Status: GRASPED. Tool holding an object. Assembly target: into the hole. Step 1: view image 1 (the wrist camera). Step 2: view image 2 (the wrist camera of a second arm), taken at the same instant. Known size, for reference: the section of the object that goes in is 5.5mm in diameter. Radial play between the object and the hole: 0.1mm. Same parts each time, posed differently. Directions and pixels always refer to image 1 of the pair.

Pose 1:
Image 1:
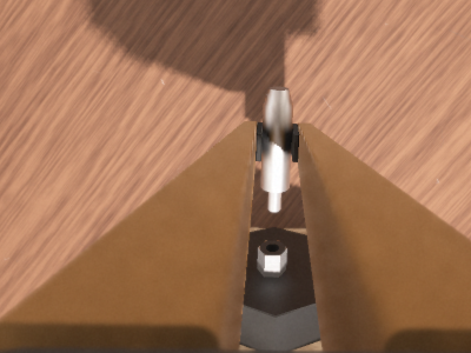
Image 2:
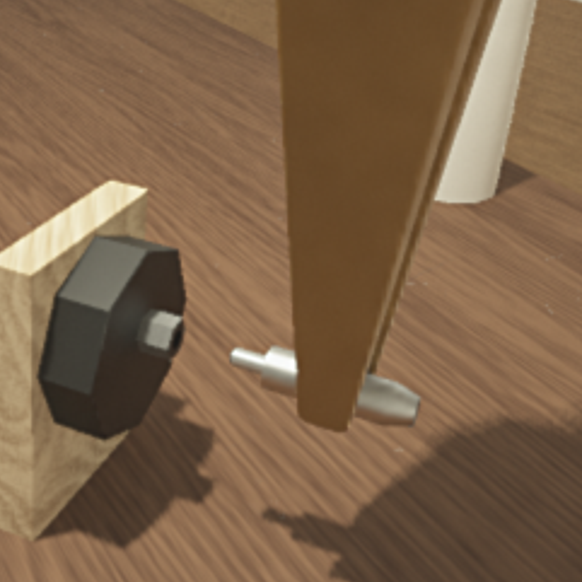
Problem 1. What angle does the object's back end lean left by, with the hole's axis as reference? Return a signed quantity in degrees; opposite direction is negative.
0

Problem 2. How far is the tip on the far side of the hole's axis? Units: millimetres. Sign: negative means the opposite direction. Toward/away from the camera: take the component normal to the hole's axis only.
0.0
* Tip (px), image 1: (274, 210)
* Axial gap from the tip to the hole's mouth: 17.5 mm

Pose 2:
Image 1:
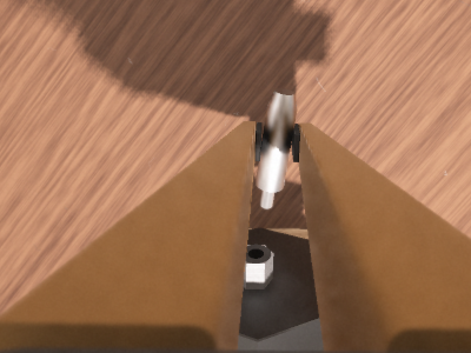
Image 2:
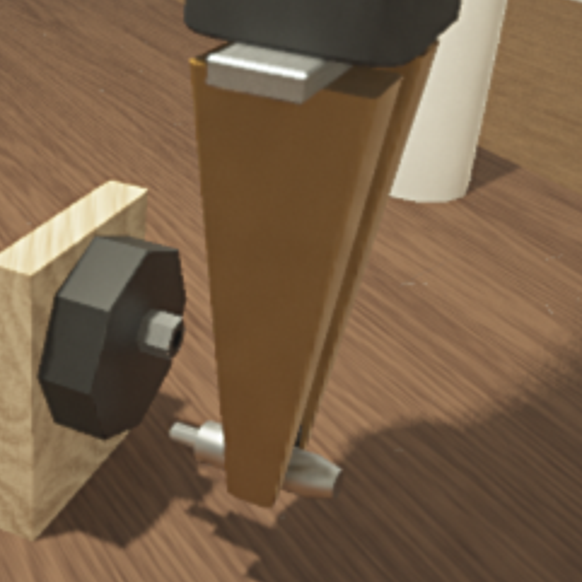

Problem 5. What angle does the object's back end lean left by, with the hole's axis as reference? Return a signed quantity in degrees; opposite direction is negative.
-6

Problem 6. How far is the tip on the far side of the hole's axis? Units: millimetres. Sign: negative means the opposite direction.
29.5
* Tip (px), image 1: (266, 206)
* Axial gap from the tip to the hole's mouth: 2.5 mm

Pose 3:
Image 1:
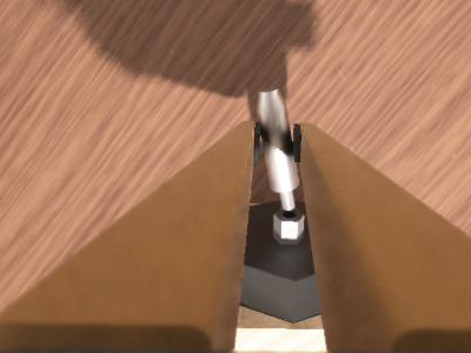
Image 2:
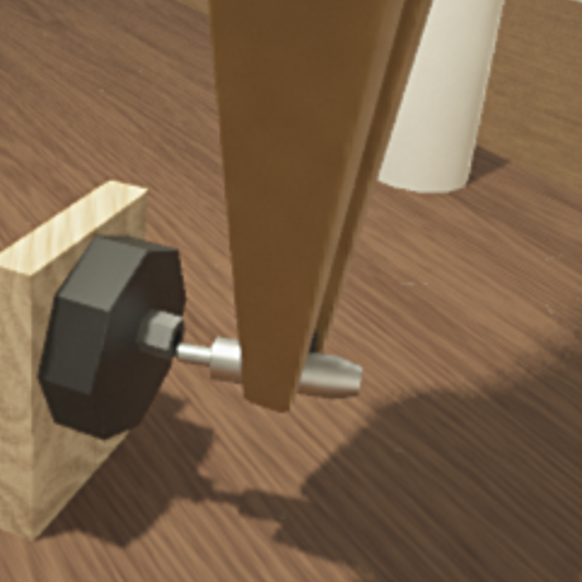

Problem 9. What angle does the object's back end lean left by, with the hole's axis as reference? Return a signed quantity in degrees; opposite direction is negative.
11

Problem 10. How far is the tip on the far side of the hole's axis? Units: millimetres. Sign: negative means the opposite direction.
4.2
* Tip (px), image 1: (288, 208)
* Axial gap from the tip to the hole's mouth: 0.5 mm

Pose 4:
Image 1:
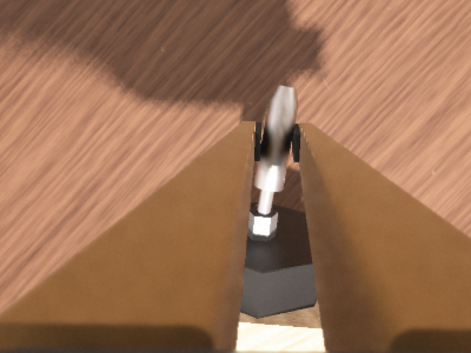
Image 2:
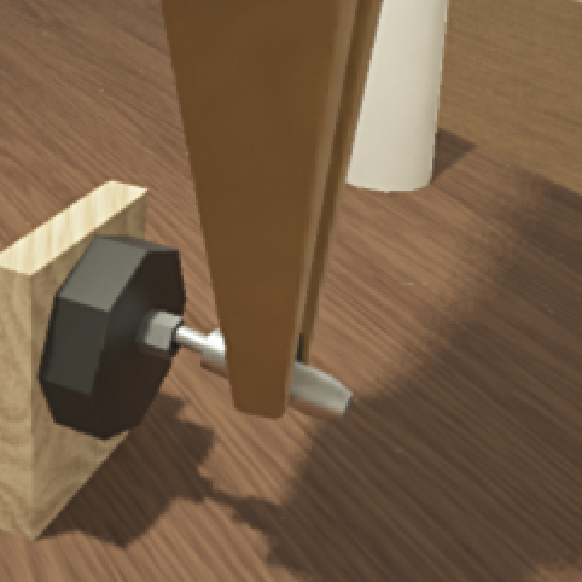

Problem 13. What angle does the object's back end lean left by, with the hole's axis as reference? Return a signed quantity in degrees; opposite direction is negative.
-4

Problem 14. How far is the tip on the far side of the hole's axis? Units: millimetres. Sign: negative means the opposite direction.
-2.0
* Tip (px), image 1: (263, 212)
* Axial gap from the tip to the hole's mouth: 0.4 mm
